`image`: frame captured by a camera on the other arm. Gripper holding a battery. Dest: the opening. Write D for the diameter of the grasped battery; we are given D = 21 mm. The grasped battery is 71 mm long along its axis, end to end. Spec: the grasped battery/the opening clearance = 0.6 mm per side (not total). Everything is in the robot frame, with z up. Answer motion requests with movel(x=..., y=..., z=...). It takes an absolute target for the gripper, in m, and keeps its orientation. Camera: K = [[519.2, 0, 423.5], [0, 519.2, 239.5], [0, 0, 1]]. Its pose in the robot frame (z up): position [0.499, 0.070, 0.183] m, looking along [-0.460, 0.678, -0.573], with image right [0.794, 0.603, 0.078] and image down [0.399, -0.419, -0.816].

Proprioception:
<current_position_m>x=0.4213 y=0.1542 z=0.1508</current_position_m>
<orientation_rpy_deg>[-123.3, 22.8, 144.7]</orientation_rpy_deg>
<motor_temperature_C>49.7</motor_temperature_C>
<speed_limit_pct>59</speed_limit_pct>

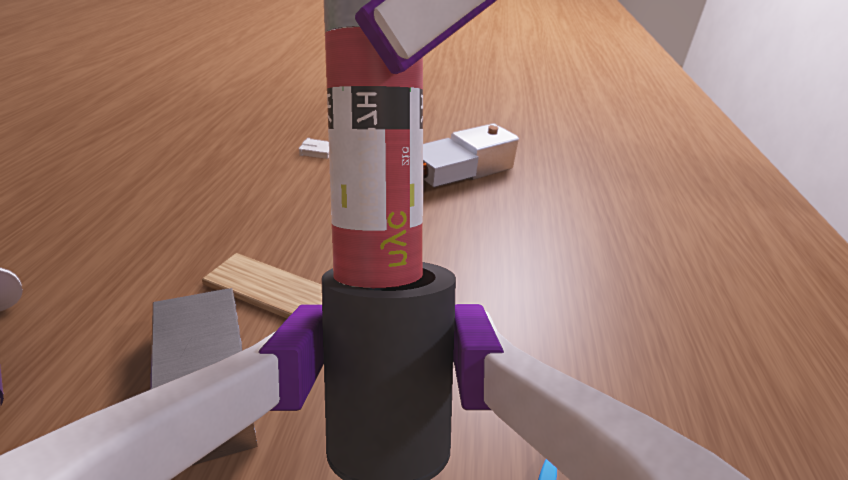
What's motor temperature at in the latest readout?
49.7 C
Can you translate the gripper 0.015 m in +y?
movel(x=0.4213, y=0.1692, z=0.1508)
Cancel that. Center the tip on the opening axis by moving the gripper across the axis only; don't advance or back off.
movel(x=0.4230, y=0.1562, z=0.1507)
